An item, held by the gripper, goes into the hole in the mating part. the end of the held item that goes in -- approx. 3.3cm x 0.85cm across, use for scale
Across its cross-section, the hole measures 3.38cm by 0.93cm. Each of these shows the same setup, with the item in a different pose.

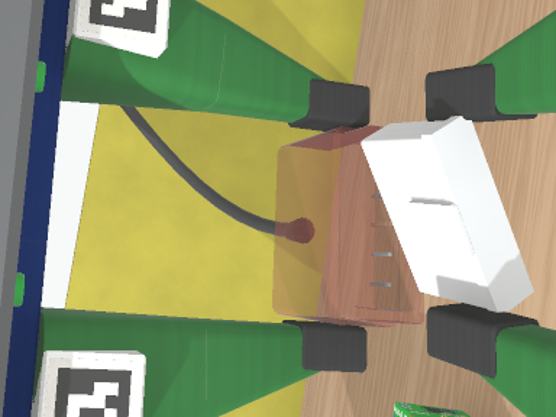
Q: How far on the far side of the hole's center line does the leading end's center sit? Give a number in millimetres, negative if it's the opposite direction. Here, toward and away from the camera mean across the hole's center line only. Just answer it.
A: 0.6

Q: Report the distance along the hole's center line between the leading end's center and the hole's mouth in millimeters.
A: 2.8 mm

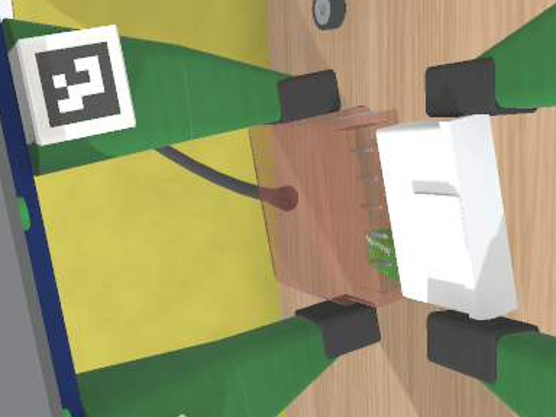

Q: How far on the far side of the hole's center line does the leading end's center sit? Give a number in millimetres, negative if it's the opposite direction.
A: -0.1

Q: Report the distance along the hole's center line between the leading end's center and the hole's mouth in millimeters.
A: 5.3 mm
